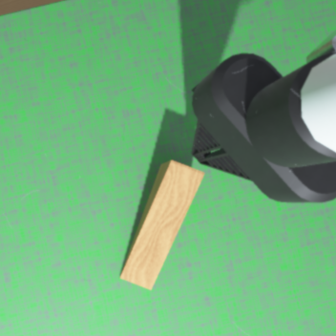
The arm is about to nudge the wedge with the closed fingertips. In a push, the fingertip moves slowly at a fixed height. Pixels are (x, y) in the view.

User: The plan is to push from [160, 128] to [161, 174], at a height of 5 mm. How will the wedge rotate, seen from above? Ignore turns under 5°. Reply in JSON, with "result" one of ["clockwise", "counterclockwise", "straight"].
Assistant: {"result": "straight"}
